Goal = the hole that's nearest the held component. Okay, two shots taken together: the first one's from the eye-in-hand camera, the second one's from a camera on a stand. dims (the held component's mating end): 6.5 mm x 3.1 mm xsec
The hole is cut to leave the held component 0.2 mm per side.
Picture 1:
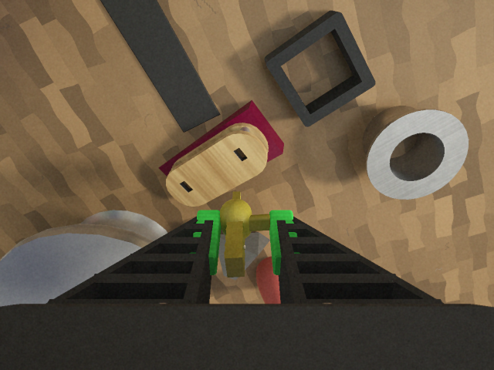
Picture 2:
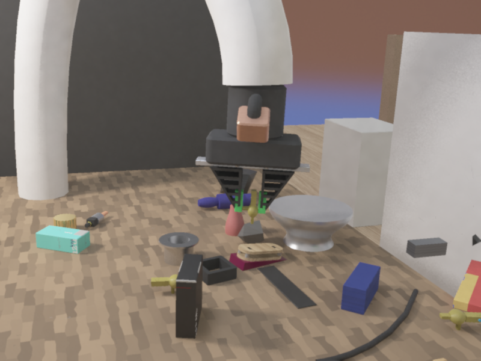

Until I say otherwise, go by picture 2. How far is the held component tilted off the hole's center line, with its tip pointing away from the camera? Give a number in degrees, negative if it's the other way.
+5
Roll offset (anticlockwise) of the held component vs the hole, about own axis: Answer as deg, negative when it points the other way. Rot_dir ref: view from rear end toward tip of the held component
-32
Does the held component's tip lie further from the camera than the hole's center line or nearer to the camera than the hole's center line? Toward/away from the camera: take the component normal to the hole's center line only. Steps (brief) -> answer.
Picture 2: tip at (252, 223), hole at (249, 248)
Picture 1: tip at (237, 197), hole at (240, 154)
Let g be the gap along the axis, d the offset away from picture 2's camera, and s the offset to the right in picture 2
s ≈ -2.3 mm
In picture 2 it looks 29.8 mm out along the axis: 0.95 g + 0.31 d = 29.8
In picture 1 it looks 18.2 mm out along the axis: 0.52 g + 0.84 d + 0.16 s = 18.2
Solving: g = 30.3 mm, d = 3.4 mm
=> Further
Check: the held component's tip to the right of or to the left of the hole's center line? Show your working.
Tip at (252, 223), hole at (249, 248)
Gap along the axis ≈ 30.2 mm
Pushed straight in, it lands at (247, 247)
Its miss has a component of 1.9 px to the left
Scale that way ≈ 0.83 px/mm
Offset = 1.9 / 0.83 = 2.3 mm
=> Left
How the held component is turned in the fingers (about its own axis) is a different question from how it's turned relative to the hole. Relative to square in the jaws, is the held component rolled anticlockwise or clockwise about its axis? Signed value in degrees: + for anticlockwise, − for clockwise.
+5
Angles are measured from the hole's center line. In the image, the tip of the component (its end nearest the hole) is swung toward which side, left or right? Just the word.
right
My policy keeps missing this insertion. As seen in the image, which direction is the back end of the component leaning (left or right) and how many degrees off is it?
Left, 6 degrees
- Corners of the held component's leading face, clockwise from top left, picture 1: (232, 191), (240, 190), (241, 203), (234, 203)
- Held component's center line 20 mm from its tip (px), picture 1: (236, 226)
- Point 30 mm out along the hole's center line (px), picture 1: (232, 190)
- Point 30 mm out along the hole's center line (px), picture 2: (253, 224)
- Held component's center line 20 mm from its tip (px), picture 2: (253, 207)
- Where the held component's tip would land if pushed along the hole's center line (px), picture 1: (244, 160)
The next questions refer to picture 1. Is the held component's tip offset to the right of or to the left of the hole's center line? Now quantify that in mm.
2.8 mm right
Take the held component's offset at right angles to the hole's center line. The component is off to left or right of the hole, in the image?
Right
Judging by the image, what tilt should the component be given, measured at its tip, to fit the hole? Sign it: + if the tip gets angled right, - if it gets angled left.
5°
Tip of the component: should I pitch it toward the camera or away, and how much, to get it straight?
Toward, 6°
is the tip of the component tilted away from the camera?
yes
